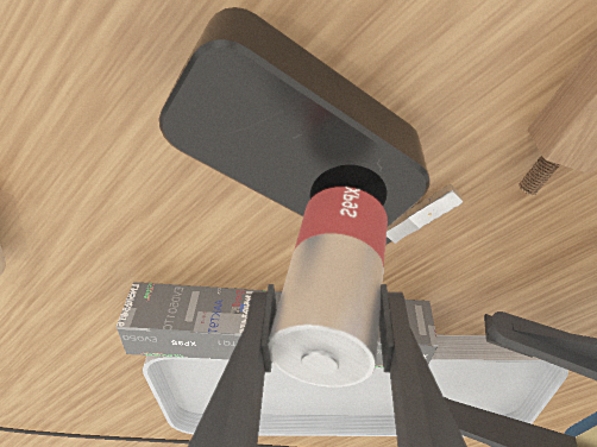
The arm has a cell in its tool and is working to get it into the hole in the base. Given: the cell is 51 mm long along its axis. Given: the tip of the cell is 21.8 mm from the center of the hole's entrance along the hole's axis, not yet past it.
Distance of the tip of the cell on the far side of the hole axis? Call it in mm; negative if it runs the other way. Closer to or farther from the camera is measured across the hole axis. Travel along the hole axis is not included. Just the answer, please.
-9.1
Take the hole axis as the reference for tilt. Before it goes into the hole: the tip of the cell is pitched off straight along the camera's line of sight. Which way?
Away from the lens
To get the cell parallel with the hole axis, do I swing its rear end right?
yes
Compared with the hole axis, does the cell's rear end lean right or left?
left
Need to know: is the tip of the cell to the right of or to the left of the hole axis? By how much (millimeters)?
left, 1.2 mm
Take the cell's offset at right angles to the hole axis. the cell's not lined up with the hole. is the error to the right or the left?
to the left
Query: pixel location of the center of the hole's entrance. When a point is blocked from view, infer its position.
(348, 195)
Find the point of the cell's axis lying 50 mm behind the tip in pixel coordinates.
(320, 359)
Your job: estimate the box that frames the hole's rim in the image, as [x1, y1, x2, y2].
[309, 164, 386, 223]
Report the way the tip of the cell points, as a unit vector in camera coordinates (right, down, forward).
[0.15, -0.67, 0.73]
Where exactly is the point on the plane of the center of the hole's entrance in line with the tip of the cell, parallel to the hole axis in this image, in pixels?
(344, 176)
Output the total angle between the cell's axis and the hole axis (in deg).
9 degrees
